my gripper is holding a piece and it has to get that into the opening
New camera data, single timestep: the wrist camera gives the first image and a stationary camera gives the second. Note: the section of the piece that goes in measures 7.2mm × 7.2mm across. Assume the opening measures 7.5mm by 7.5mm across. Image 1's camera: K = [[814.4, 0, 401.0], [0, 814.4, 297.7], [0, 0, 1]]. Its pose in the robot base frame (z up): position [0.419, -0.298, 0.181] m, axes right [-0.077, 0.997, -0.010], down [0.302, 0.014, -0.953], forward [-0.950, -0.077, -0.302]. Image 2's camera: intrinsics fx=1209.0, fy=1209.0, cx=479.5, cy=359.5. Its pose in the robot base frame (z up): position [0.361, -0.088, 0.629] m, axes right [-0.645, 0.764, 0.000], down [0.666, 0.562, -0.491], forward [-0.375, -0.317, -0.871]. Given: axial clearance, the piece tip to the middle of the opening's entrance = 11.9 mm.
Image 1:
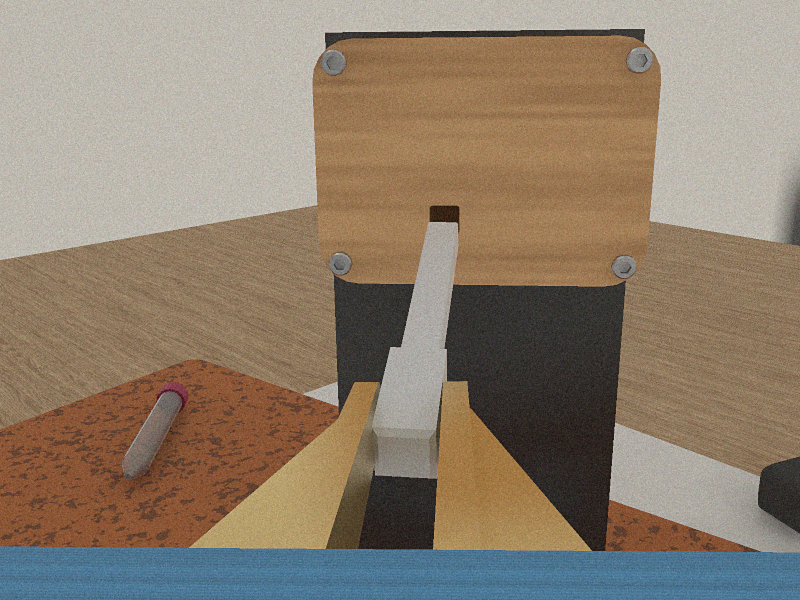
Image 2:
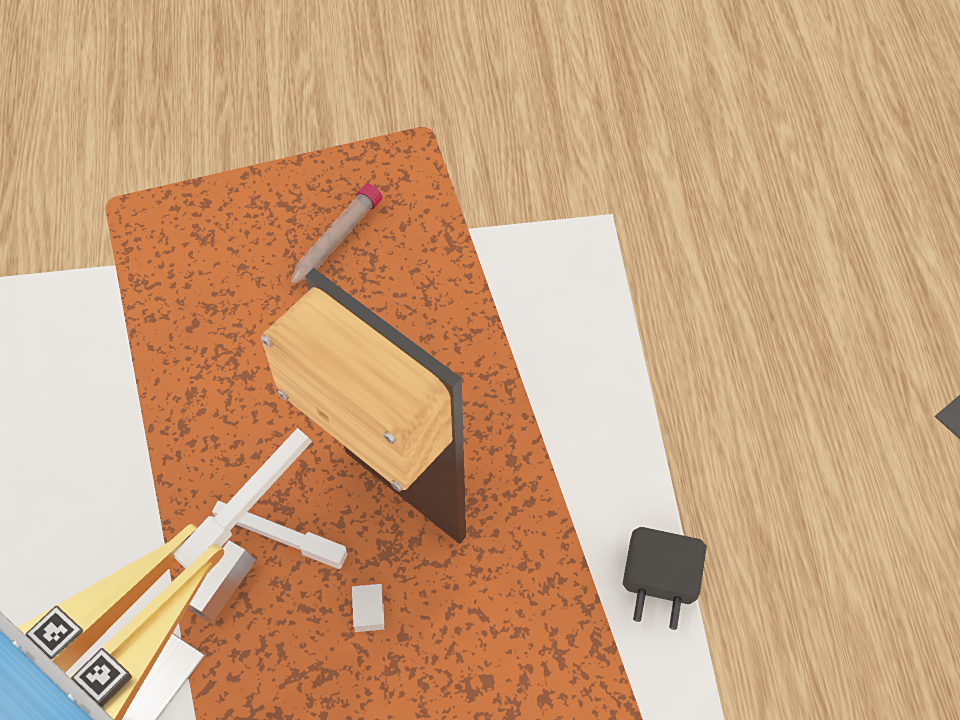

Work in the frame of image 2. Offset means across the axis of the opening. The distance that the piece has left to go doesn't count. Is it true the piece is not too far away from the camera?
No

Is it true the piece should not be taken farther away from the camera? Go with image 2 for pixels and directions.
Yes

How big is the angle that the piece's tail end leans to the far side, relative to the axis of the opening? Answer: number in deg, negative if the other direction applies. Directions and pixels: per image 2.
13

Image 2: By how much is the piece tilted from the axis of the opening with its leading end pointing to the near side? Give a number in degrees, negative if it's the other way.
13

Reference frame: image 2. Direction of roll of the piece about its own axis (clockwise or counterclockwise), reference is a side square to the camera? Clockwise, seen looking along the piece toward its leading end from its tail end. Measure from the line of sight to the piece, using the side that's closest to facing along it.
Counterclockwise

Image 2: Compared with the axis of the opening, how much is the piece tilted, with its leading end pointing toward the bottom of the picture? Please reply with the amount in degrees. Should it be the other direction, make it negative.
-3

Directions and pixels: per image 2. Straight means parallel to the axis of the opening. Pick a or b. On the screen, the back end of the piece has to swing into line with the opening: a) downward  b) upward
b
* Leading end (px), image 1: (443, 235)
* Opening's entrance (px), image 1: (444, 220)
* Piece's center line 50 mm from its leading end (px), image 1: (421, 355)
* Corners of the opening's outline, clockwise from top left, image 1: (429, 205), (459, 205), (459, 234), (429, 234)
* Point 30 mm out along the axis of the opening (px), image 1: (440, 249)
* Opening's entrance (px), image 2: (322, 415)
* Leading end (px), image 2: (304, 434)
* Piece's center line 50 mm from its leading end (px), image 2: (227, 517)
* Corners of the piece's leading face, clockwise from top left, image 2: (297, 427), (308, 437), (312, 441), (301, 431)
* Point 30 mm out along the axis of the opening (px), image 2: (276, 461)
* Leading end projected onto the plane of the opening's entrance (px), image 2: (323, 416)
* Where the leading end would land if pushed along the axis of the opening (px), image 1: (444, 225)

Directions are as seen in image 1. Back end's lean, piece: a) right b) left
b

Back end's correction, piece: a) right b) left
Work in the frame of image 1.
a
